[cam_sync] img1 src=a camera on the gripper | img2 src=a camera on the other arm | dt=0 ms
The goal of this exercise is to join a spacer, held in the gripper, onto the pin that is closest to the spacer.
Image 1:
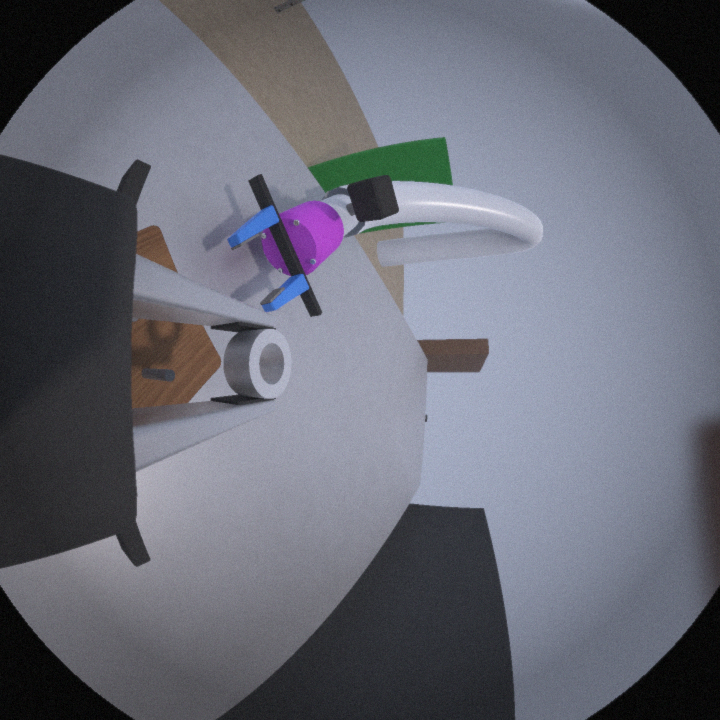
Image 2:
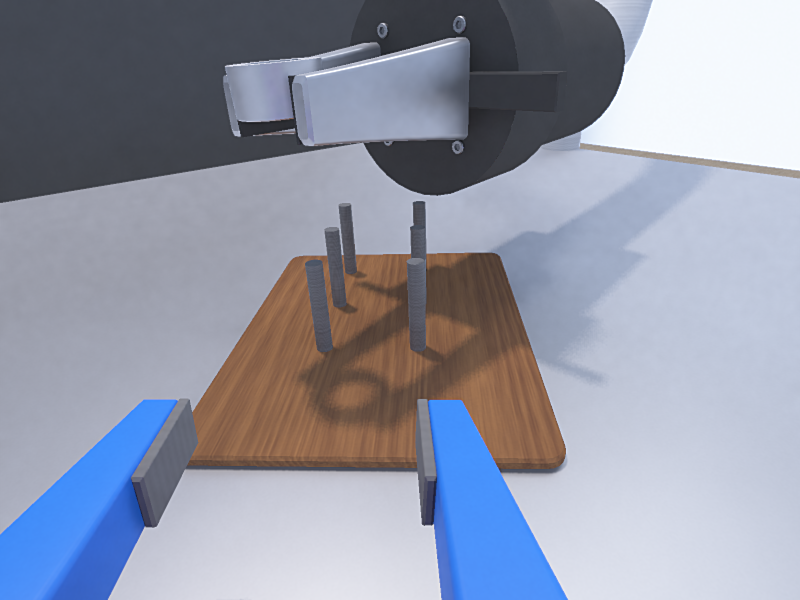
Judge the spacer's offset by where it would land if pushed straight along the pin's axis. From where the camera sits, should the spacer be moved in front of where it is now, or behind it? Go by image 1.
in front
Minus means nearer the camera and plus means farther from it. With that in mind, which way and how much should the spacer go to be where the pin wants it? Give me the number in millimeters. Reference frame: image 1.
-8 mm
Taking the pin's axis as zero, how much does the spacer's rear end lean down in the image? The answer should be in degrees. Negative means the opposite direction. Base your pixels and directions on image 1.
1
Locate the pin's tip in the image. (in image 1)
[170, 375]
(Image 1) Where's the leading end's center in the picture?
[246, 363]
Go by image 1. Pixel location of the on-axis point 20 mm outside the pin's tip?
[189, 377]
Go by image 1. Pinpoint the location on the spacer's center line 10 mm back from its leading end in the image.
[265, 363]
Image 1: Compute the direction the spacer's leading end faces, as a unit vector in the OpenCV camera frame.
[-0.95, -0.01, 0.32]
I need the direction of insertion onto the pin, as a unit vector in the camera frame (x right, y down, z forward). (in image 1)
[-0.93, 0.01, 0.36]
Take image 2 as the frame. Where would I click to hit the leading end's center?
[283, 114]
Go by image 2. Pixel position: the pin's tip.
[313, 263]
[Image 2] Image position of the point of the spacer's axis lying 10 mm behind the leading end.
[276, 75]
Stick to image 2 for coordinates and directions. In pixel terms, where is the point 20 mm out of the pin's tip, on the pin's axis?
[306, 206]
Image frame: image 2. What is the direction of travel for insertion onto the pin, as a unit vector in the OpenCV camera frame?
[0.04, 0.89, 0.46]
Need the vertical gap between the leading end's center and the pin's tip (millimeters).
50 mm
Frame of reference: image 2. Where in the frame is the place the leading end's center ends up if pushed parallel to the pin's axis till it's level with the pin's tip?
[306, 275]
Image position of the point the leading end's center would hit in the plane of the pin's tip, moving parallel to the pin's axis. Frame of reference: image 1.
[183, 363]
